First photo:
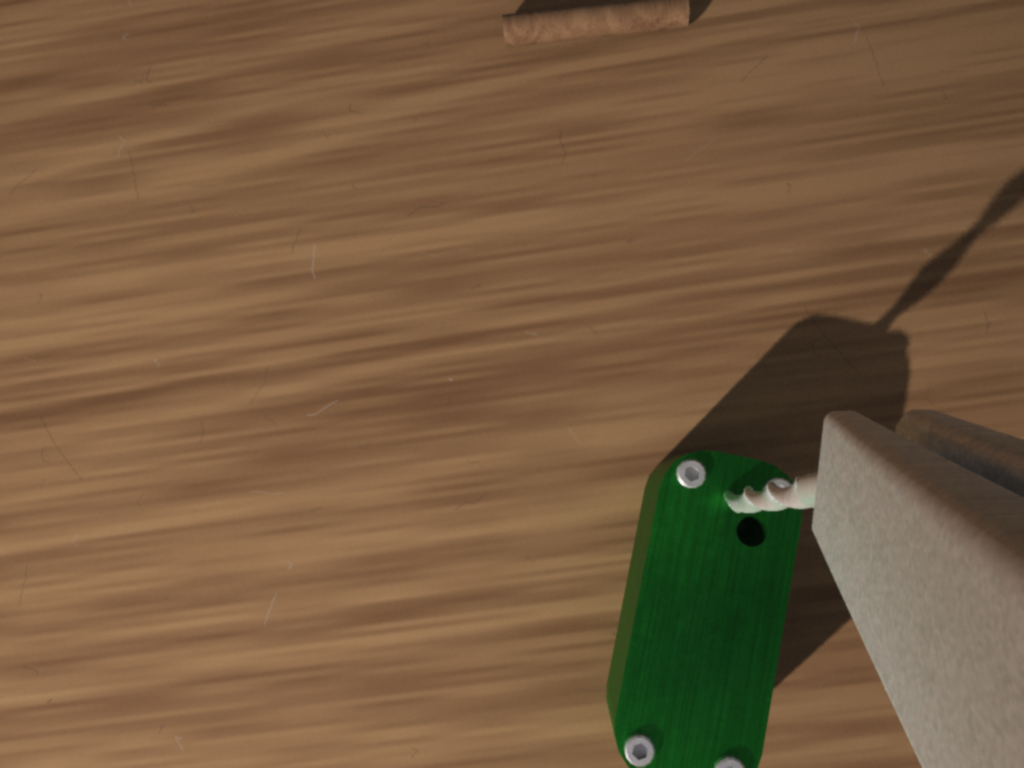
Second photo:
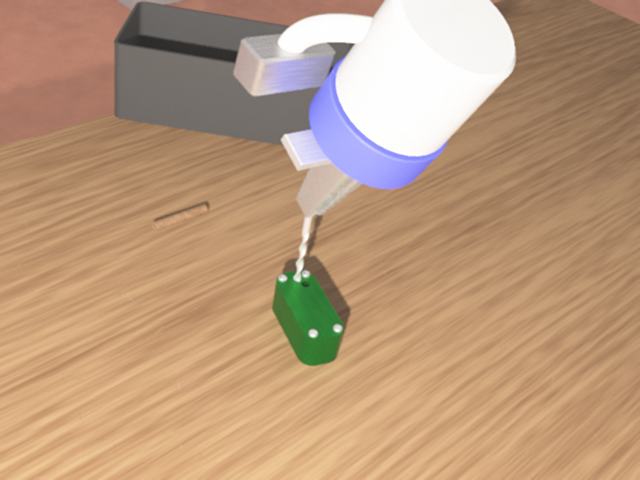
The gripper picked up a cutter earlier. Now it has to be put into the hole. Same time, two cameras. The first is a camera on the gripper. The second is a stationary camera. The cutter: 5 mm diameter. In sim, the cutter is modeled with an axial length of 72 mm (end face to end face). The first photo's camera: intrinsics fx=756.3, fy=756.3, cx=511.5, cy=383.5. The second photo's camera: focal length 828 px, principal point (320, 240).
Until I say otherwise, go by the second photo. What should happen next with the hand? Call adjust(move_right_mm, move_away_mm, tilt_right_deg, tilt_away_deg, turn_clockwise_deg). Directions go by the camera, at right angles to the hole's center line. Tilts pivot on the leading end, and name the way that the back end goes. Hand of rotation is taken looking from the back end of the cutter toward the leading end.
adjust(6.4, -2.0, 0, -5, 0)
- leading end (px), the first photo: (733, 501)
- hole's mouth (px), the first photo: (751, 531)
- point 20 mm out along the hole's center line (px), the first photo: (781, 539)
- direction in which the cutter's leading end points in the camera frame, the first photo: [-0.01, 0.19, 0.98]
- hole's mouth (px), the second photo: (305, 284)
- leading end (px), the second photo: (296, 280)
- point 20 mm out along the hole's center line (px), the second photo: (309, 261)
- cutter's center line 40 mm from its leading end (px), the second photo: (305, 231)
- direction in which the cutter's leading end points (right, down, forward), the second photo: [-0.16, 0.82, 0.54]
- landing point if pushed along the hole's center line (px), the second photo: (296, 280)
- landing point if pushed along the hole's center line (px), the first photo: (732, 501)
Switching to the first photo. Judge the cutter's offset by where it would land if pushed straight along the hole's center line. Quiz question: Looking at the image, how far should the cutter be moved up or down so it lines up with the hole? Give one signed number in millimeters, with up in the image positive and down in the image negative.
-5.8 mm
